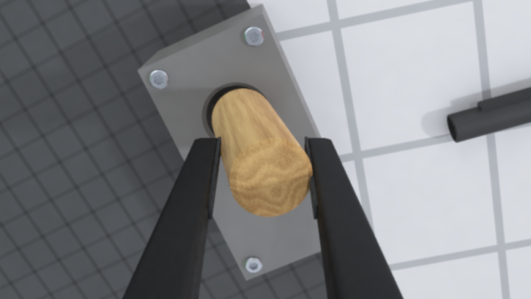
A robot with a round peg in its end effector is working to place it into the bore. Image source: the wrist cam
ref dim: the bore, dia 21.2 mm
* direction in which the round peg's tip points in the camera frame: [-0.16, -0.28, 0.95]
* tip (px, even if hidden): (242, 117)
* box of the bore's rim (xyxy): [205, 86, 267, 146]
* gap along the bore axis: 2 mm

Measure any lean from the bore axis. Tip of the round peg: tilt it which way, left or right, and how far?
9.0° to the right
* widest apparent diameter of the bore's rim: 62 px
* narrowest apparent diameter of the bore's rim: 59 px
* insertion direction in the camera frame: [0.00, -0.29, 0.96]
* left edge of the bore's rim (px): (206, 112)

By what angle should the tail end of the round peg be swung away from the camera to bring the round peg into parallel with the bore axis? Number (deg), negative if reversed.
+1.9
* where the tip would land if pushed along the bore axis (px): (242, 116)
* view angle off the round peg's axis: 16.7°
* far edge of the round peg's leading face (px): (238, 142)
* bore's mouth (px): (236, 116)

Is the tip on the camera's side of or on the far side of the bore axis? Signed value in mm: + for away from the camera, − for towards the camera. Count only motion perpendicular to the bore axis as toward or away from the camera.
0

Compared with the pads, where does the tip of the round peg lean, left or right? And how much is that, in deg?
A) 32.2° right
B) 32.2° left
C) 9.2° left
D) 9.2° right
C
